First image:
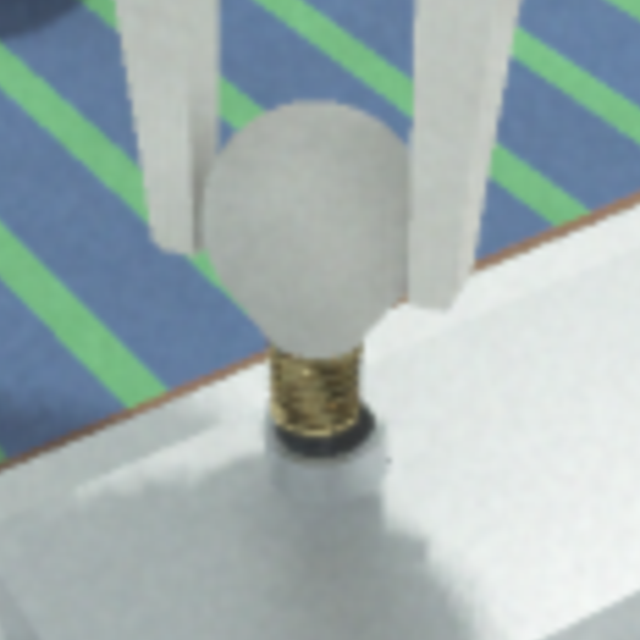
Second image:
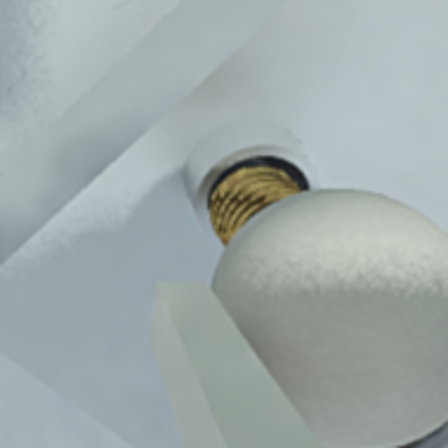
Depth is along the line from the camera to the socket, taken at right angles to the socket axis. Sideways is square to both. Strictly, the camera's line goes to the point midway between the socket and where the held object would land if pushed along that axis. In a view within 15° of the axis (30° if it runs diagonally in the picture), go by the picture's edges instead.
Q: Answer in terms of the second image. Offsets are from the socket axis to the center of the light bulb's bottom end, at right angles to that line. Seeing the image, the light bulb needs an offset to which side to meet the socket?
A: The right

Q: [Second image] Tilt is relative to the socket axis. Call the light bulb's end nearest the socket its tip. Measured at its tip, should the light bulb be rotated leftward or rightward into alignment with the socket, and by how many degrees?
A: Rightward, 6°

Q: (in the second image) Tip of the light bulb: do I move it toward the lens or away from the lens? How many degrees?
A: Toward the lens, 6°
